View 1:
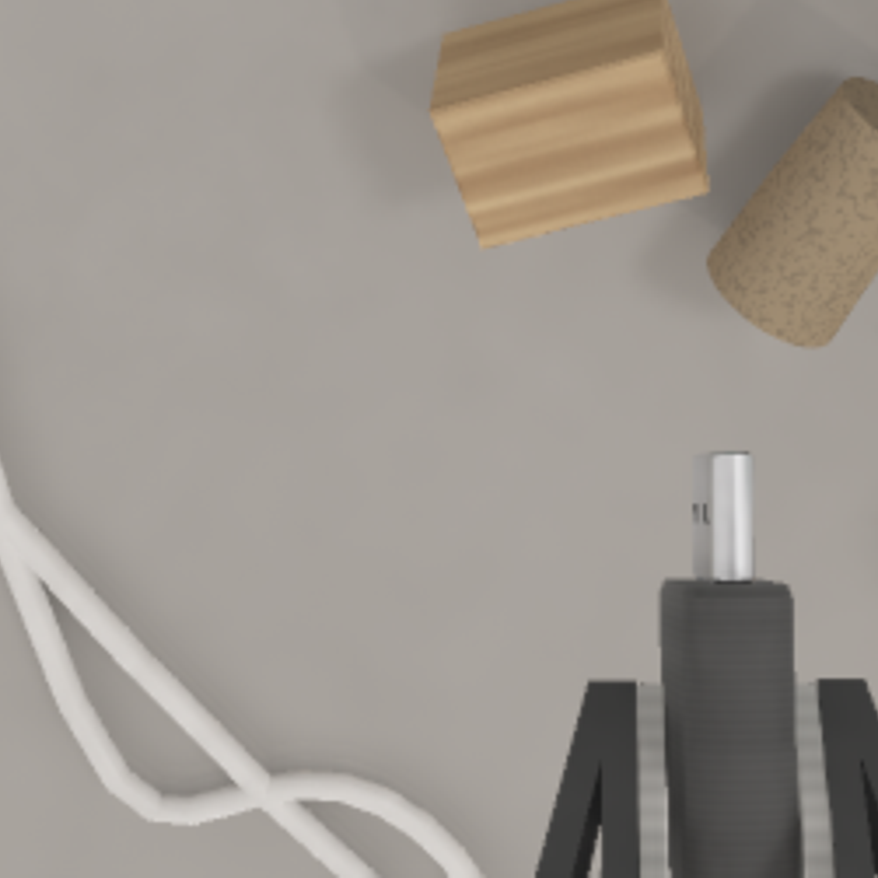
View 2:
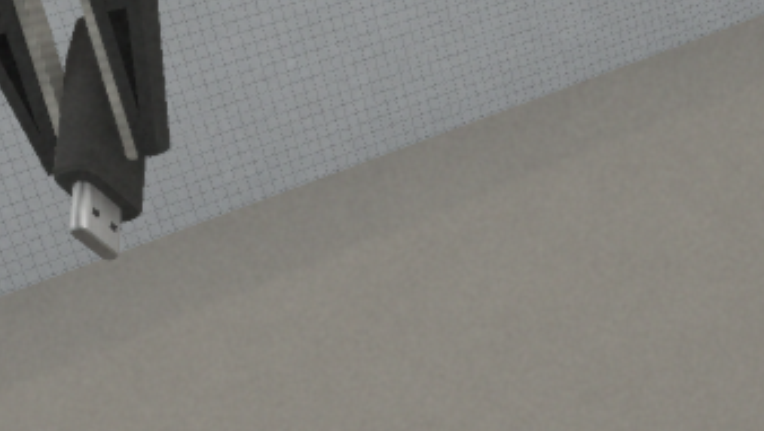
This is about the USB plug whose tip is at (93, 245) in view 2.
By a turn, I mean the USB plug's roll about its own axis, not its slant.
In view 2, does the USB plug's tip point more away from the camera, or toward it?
Toward
